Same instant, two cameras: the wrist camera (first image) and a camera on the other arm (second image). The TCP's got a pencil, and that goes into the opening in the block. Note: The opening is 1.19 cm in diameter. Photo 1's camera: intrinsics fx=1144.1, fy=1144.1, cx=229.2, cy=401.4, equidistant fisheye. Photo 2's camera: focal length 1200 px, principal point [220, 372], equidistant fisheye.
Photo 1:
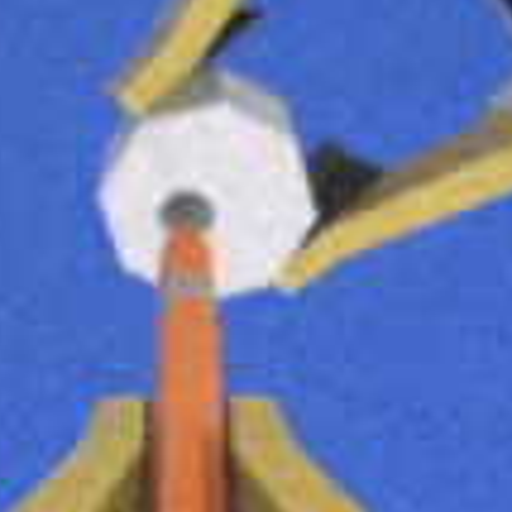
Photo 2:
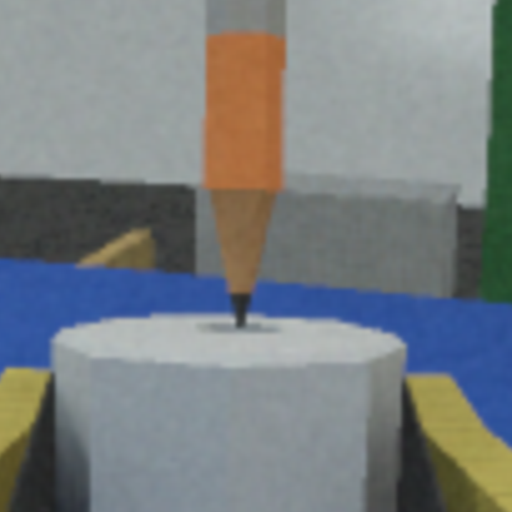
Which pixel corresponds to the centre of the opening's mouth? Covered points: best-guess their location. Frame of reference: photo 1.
[186, 215]

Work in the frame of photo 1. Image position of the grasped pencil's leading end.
[186, 215]

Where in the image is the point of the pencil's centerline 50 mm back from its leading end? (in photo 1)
[186, 325]

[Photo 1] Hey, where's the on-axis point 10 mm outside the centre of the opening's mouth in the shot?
[186, 234]

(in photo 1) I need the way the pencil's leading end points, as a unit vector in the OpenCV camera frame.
[-0.03, -0.52, 0.85]

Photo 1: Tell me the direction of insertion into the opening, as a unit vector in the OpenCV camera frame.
[-0.03, -0.52, 0.85]

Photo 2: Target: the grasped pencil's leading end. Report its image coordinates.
[240, 327]

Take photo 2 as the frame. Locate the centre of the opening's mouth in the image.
[240, 328]

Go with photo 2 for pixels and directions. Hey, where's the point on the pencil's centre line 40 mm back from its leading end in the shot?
[245, 30]

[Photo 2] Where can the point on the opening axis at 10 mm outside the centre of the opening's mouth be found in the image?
[241, 254]

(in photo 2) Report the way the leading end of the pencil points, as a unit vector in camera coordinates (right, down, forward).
[-0.02, 0.99, 0.15]

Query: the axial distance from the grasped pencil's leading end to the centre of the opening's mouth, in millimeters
0.1 mm

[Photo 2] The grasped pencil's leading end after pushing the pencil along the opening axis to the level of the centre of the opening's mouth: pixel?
[240, 328]

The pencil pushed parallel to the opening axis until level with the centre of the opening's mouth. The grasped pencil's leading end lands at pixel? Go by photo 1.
[186, 215]

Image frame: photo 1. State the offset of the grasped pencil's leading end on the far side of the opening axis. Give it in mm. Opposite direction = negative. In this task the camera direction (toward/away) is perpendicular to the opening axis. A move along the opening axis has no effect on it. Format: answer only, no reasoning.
0.0

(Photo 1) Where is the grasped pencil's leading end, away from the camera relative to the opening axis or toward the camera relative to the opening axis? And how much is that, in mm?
0.0 mm

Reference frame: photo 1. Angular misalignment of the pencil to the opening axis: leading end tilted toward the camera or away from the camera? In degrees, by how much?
0°
